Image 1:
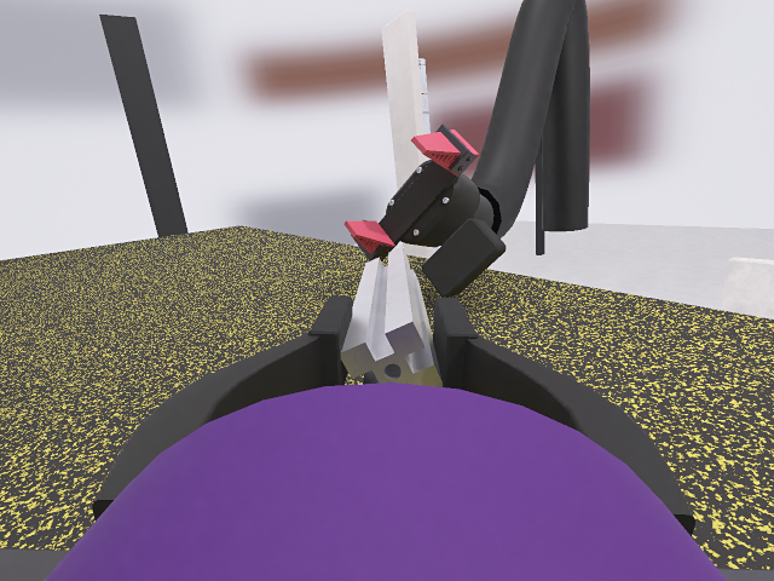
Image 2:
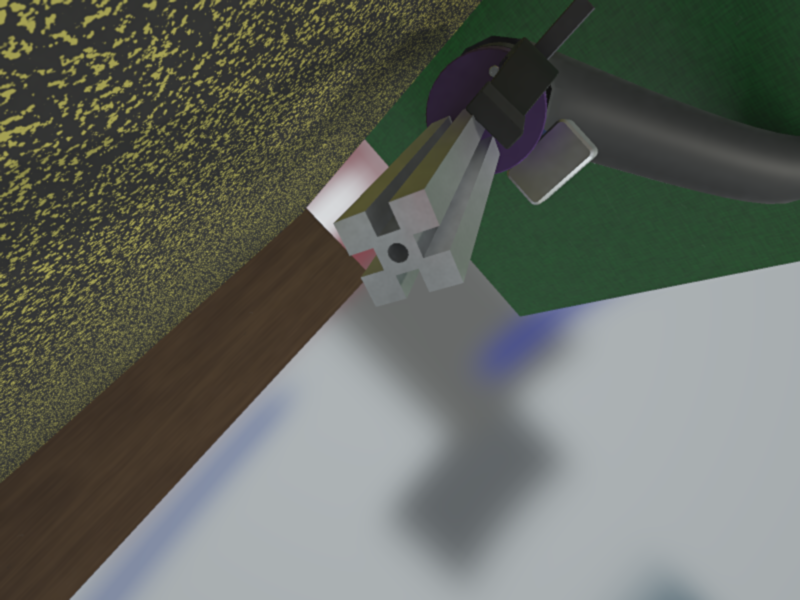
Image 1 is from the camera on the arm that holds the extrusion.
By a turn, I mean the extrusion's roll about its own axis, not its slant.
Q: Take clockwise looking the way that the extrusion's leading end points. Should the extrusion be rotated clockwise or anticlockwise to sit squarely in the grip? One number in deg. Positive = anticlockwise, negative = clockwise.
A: -26
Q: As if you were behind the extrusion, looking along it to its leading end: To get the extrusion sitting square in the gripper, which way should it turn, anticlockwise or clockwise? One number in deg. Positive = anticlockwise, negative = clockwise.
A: -26
